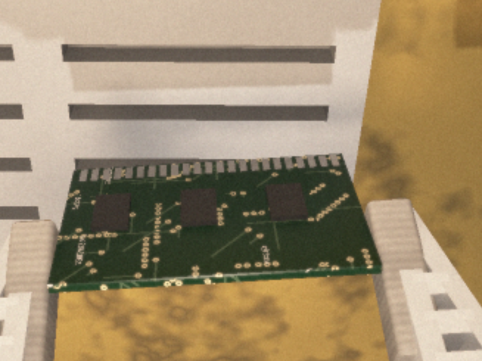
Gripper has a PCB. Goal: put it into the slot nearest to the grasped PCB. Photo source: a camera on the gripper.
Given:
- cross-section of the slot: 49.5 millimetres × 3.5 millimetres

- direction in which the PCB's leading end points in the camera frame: [-0.02, -0.53, 0.85]
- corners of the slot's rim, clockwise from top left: (67,104), (329,105), (327,121), (69,119)
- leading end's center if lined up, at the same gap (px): (197,150)
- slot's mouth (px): (198,112)
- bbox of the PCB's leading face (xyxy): [76, 153, 339, 176]
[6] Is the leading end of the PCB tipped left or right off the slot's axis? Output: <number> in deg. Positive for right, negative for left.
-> -2
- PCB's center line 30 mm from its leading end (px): (214,277)
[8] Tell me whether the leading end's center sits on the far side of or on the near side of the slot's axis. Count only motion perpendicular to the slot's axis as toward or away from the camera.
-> far side
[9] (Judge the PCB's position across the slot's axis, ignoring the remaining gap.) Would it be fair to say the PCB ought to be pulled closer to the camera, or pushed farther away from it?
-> pulled
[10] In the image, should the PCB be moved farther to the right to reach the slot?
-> No
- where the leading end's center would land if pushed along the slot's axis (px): (207,126)
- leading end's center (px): (207,164)
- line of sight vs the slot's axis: 31°
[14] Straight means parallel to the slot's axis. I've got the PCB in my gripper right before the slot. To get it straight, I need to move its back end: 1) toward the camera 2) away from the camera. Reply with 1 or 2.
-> 2
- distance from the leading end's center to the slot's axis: 3.5 mm
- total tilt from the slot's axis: 3°
